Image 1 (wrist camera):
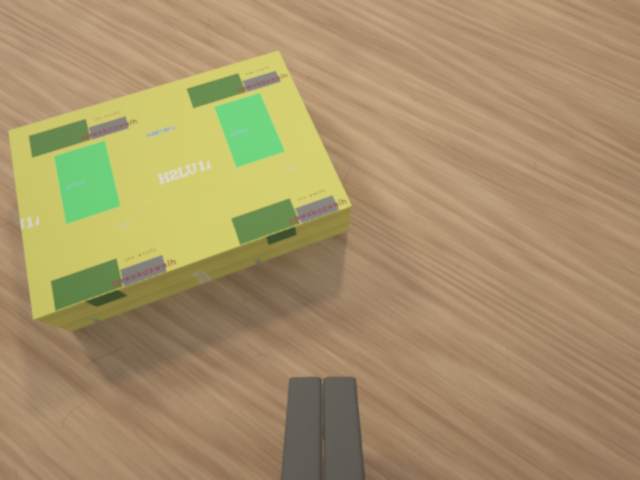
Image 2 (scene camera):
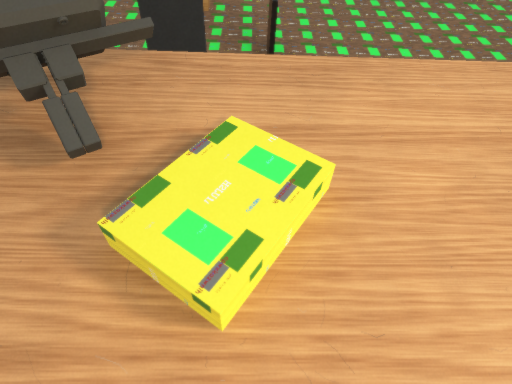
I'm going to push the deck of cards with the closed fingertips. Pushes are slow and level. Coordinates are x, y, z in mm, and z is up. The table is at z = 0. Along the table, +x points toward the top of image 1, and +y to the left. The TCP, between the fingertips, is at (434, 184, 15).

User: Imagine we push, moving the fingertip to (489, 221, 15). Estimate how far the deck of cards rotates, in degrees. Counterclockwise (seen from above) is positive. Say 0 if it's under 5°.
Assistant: 0

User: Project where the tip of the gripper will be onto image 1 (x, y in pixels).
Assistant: (209, 216)

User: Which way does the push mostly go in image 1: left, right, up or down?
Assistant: up

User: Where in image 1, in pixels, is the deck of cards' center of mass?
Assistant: (182, 181)

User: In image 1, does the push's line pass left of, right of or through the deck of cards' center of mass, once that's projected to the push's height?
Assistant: Through it
